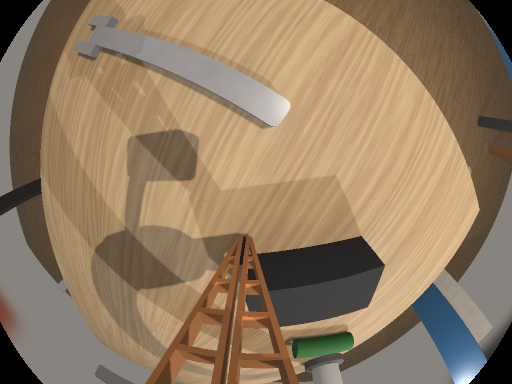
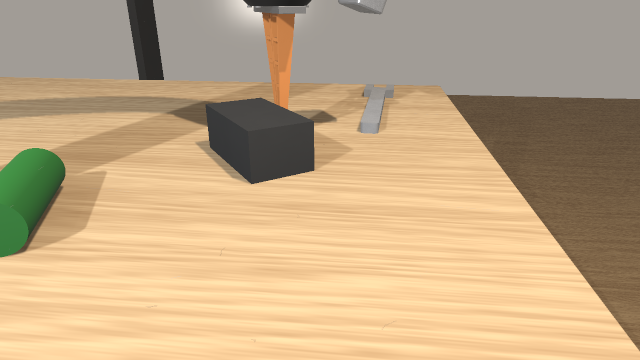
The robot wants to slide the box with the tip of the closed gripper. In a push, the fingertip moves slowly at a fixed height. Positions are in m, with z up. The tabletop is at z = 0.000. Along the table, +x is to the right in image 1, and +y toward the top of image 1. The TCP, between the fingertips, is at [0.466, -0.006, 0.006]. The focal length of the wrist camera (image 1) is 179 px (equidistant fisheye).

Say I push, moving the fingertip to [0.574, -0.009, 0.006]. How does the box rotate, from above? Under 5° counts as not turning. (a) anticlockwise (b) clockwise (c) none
c

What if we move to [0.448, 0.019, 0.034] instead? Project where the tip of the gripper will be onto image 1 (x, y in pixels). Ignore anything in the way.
[208, 229]

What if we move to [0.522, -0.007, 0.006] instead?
[315, 239]

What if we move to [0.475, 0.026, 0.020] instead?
[256, 209]

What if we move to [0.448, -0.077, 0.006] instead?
[228, 294]

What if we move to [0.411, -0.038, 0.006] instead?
[185, 264]
